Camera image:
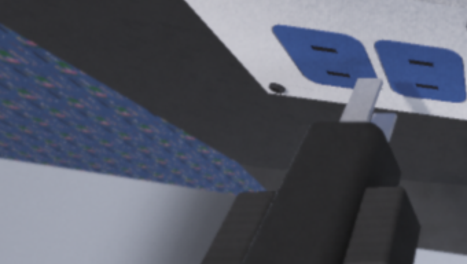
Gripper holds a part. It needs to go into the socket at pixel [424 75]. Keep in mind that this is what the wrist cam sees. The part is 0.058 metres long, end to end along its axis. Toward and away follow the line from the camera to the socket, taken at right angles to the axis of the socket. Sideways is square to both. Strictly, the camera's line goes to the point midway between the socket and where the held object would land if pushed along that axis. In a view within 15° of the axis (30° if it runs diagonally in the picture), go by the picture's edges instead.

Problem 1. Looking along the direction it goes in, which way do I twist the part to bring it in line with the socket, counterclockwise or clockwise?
Twist it 8° clockwise.
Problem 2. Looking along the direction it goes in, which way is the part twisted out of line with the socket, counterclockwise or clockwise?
It's twisted 8° counterclockwise out of line.
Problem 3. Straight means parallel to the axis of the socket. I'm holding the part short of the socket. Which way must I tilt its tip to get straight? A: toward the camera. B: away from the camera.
A
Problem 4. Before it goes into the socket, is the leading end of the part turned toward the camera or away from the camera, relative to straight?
away
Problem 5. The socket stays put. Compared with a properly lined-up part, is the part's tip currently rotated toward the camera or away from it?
The tip is rotated 17° away from the camera.
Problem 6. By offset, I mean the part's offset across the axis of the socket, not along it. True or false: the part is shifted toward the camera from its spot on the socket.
True
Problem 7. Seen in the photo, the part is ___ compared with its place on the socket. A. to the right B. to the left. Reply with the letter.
B
